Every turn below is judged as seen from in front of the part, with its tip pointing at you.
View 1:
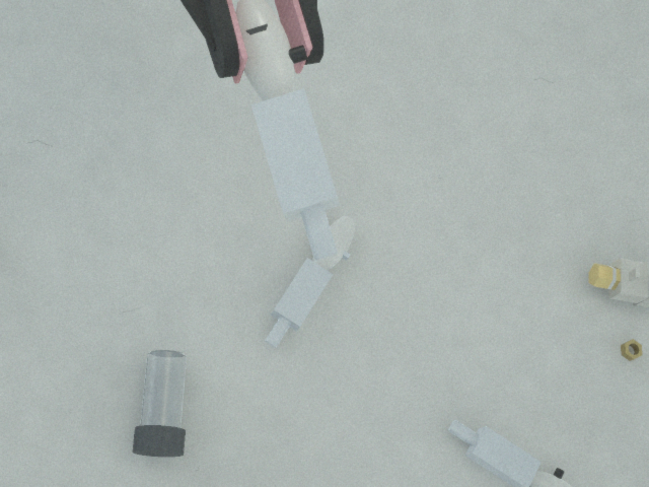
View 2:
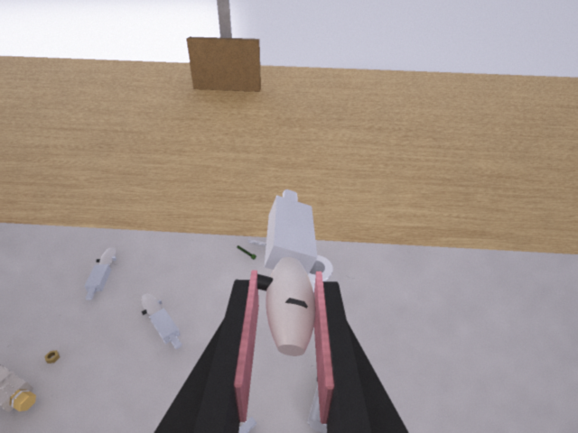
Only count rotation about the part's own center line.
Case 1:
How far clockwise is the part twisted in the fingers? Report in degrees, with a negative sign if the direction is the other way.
-19

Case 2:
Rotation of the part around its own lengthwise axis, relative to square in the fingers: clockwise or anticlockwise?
Anticlockwise
